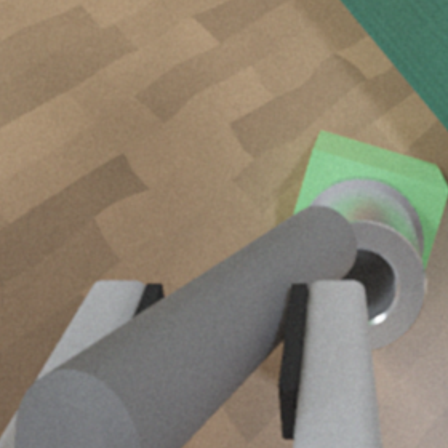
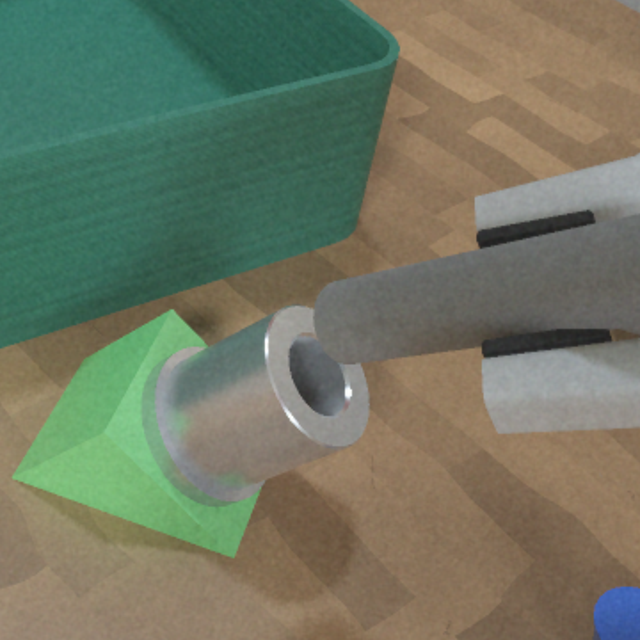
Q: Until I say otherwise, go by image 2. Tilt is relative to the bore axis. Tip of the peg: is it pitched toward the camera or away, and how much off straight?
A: Away, 13°

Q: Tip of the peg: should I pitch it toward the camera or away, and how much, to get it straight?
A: Toward, 13°

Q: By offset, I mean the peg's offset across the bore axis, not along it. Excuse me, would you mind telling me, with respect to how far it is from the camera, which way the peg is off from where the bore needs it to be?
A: Too near the camera

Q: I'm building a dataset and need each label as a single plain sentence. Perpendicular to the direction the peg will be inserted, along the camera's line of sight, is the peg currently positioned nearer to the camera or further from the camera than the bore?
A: It is positioned nearer to the camera.

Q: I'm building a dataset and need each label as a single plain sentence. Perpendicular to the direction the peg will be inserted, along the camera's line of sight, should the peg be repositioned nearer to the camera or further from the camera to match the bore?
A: It should be repositioned further from the camera.

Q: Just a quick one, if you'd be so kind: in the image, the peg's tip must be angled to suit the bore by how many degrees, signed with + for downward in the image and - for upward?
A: +11°

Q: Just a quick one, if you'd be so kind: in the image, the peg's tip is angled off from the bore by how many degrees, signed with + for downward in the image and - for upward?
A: -11°

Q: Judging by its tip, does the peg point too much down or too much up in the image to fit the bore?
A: up

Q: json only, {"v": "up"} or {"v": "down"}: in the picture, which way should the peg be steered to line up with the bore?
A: {"v": "down"}
